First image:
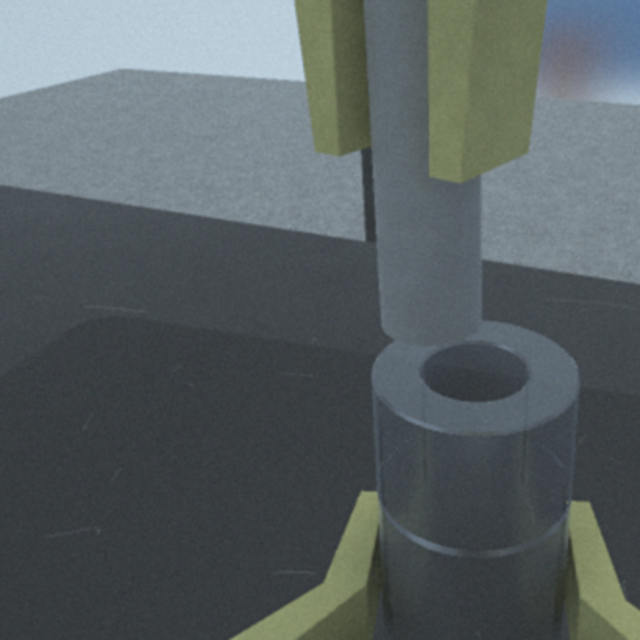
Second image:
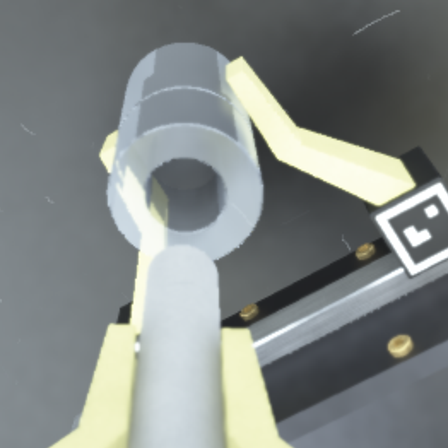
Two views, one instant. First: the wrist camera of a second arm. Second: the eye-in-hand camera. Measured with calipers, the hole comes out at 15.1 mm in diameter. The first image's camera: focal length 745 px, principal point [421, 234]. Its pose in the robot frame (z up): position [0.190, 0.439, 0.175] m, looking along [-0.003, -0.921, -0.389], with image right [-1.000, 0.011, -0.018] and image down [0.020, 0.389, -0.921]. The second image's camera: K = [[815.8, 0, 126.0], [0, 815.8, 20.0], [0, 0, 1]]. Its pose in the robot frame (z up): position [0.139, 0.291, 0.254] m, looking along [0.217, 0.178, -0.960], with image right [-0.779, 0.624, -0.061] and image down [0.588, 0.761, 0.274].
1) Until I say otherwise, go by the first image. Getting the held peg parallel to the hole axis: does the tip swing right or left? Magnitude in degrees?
1° left

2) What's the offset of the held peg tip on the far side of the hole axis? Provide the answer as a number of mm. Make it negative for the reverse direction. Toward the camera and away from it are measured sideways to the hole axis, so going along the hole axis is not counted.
-7.5

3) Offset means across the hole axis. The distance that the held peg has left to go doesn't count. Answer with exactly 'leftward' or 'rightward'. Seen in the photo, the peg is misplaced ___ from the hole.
leftward

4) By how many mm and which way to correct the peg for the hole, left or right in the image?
5.8 mm right

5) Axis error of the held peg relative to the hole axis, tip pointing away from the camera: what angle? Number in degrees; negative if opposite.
-1

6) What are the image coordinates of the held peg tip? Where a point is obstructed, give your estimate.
[431, 320]

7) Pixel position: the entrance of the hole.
[474, 368]

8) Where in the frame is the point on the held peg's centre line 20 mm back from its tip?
[427, 167]

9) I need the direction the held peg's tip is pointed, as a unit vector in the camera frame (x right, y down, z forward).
[0.03, 0.93, 0.37]

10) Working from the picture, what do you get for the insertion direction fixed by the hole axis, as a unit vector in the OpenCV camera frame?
[0.02, 0.93, 0.38]

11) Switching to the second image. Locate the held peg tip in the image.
[182, 276]

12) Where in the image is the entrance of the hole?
[184, 196]

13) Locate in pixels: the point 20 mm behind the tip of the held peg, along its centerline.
[179, 351]

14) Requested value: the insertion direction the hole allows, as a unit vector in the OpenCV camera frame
[0.07, -0.26, 0.96]

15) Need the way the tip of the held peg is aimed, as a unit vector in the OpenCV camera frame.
[0.08, -0.26, 0.96]

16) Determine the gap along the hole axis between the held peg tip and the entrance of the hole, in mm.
11.7

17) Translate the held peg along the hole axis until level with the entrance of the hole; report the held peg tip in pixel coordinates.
[182, 241]

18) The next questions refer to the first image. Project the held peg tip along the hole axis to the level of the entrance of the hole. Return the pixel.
[432, 399]
